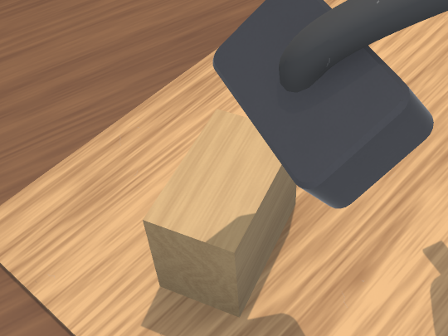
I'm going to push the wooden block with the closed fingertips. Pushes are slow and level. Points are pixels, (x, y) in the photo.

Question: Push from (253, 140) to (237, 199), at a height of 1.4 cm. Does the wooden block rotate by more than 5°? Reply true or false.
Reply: false
